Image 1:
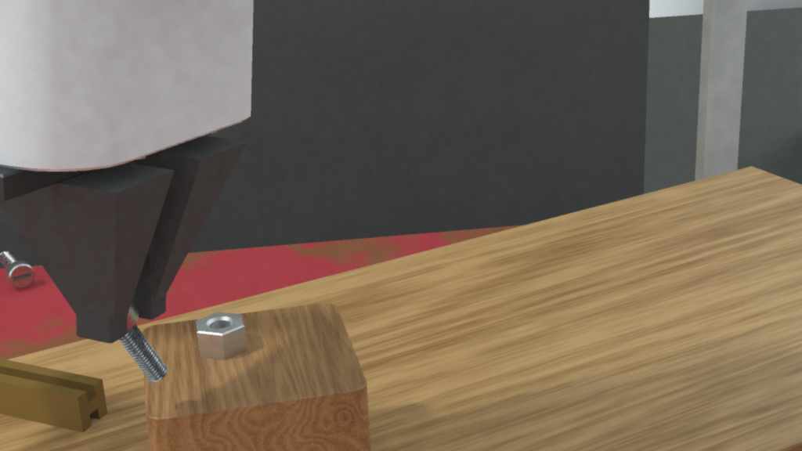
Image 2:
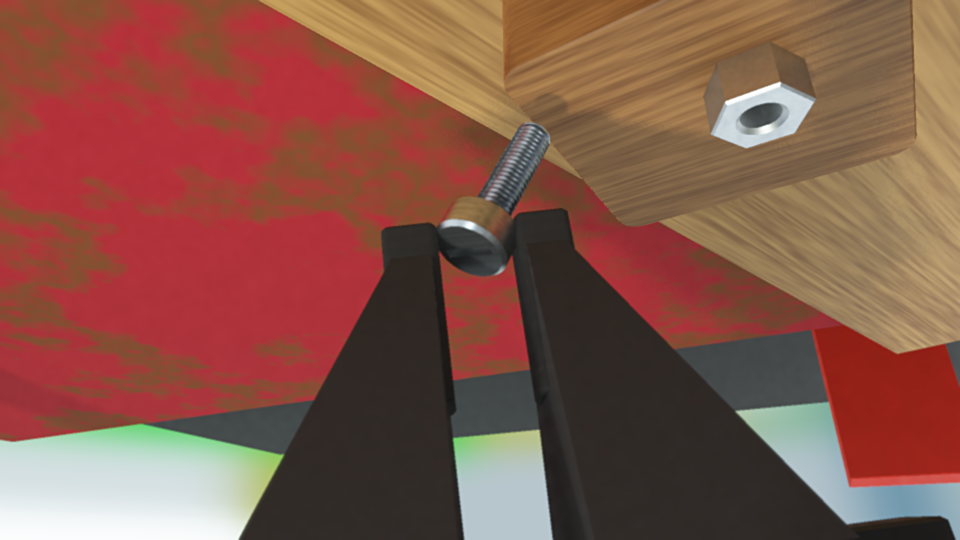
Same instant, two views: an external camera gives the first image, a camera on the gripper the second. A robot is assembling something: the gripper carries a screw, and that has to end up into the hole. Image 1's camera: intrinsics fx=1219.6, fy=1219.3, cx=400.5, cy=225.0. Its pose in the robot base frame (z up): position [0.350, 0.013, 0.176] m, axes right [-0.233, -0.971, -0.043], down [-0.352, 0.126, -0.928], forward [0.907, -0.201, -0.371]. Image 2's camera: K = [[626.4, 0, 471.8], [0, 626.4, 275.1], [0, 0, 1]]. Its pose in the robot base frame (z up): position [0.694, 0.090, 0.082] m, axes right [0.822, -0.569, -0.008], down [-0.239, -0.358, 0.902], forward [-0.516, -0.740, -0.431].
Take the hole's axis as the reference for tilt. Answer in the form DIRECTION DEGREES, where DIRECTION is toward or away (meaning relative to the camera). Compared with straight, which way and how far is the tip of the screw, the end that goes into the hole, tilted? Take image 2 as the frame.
away 19
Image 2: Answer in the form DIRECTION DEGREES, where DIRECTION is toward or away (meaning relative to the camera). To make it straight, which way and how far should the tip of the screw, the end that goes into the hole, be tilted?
toward 19
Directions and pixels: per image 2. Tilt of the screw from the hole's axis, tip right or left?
right
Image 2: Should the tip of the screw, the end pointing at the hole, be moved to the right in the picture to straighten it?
No
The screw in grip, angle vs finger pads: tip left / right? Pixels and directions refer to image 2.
right
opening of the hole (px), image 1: (219, 322)
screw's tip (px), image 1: (158, 374)
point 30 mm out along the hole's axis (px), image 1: (209, 230)
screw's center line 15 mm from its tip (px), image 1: (132, 338)
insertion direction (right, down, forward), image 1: [0.04, 0.93, 0.37]
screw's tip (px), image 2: (534, 135)
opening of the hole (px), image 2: (761, 119)
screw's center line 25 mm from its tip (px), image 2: (474, 241)
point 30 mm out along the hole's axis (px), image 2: (801, 285)
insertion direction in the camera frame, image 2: [0.01, -0.90, 0.43]
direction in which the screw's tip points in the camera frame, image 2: [0.40, -0.73, 0.55]
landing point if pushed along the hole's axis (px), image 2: (533, 125)
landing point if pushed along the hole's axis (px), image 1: (159, 381)
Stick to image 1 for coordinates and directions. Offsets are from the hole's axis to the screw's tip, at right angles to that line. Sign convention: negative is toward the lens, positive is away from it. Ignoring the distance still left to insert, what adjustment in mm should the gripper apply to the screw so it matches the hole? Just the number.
32.2
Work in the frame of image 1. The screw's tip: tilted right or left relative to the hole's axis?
right
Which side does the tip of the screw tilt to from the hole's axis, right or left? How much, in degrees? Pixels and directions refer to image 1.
right, 22°
